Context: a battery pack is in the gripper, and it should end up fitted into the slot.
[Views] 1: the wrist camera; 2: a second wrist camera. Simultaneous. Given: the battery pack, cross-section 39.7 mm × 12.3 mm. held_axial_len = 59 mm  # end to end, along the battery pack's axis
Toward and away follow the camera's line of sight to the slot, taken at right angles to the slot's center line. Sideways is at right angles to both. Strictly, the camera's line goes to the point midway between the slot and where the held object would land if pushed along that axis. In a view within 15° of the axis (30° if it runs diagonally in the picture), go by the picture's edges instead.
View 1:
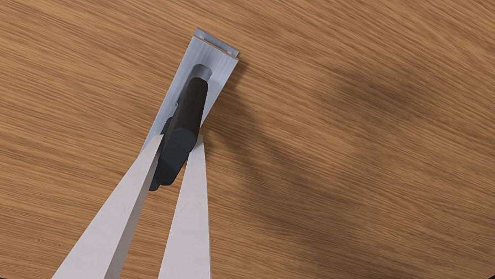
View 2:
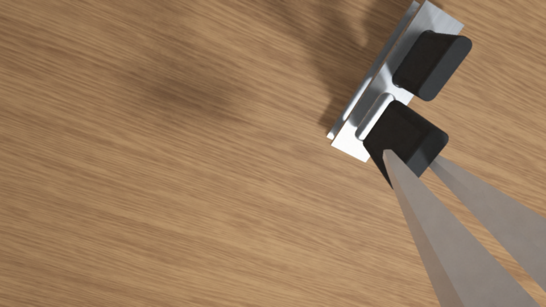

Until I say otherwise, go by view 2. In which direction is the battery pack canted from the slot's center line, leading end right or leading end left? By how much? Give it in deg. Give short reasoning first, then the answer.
Leading end at [382, 125]
50 mm back along its center line: [411, 155]
If it were straight, that would be at [412, 155]
The difference has a component of 0.4 px left
At about 1.8 px/mm, that's 0.4 / 1.8 = 0.2 mm
Its rear end leans asin(0.2 / 50) = 0° that way
=> 0°

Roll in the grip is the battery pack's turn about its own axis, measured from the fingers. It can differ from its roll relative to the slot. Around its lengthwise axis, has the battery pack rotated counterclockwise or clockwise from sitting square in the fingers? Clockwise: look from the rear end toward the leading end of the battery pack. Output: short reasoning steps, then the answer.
Across its leading end, its midline runs from [366, 147] to [399, 101]
Square in the fingers, that would run from [379, 150] to [385, 98]
So it's rolled about 30° clockwise
=> Clockwise

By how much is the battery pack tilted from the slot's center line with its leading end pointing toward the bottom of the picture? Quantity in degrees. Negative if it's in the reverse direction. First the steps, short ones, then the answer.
Leading end at [382, 125]
50 mm back along its center line: [411, 155]
If it were straight, that would be at [412, 155]
The difference has a component of 0.0 px toward the bottom of the picture
At about 1.66 px/mm, that's 0.0 / 1.66 = 0.0 mm
Its rear end leans asin(0.0 / 50) = 0° that way
=> 0

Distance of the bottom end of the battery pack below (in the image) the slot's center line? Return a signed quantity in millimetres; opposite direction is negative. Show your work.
Leading end at [382, 125], slot at [374, 118]
Gap along the axis ≈ 18.2 mm
Pushed straight in, it lands at [374, 117]
Its miss has a component of 0.5 px toward the top of the picture
Scale that way ≈ 1.27 px/mm
Offset = 0.5 / 1.27 = 0.4 mm
=> -0.4

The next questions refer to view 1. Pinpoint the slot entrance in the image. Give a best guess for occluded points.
[193, 90]

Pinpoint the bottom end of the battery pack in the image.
[189, 102]

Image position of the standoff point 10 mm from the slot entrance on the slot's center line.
[191, 96]

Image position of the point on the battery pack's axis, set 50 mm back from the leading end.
[175, 148]

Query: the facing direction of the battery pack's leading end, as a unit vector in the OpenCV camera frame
[-0.02, -0.58, 0.81]

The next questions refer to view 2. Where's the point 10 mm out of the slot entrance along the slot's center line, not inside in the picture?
[378, 122]

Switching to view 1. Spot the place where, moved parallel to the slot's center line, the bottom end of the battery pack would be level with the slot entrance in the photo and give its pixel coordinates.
[193, 90]

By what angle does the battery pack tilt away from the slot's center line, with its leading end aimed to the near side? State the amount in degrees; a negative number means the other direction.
0
